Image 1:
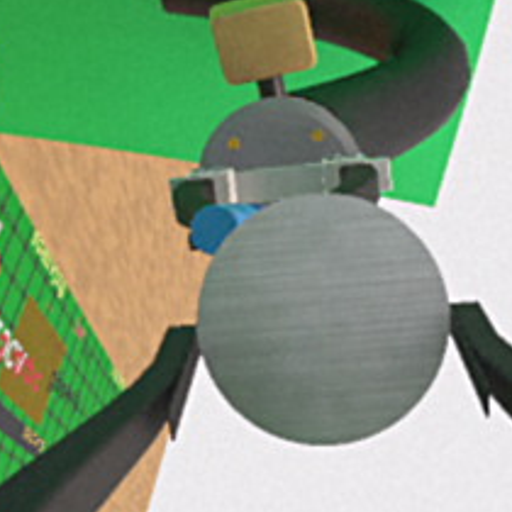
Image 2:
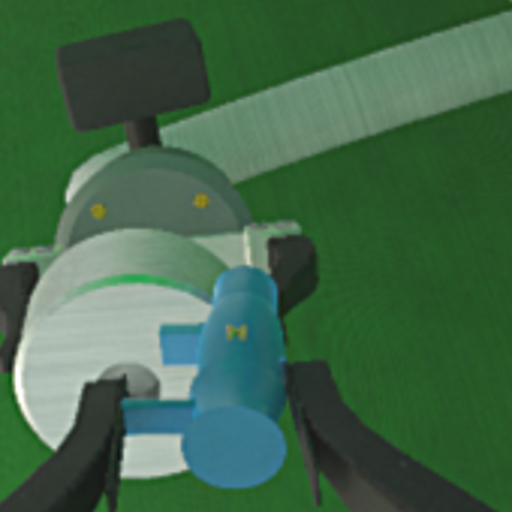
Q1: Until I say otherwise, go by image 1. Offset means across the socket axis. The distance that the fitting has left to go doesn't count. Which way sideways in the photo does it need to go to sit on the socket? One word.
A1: right

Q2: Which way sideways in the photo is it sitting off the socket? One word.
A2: left

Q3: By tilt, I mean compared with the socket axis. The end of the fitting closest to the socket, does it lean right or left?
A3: It leans left.

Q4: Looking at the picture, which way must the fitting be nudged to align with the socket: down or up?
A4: Down
